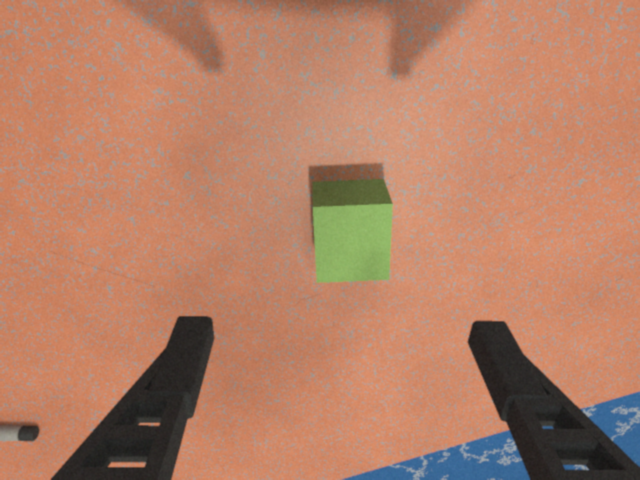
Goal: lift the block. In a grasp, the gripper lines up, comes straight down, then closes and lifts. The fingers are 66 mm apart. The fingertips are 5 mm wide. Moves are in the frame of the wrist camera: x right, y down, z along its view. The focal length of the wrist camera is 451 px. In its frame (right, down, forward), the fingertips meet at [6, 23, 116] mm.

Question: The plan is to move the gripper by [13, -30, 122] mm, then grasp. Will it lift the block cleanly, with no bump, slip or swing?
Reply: Yes

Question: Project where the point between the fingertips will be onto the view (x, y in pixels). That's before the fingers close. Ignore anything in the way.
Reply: [356, 226]

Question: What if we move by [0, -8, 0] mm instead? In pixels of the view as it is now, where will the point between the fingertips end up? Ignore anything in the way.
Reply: [342, 297]

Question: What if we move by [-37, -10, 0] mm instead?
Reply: [201, 290]

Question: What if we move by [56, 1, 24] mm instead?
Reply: [518, 318]
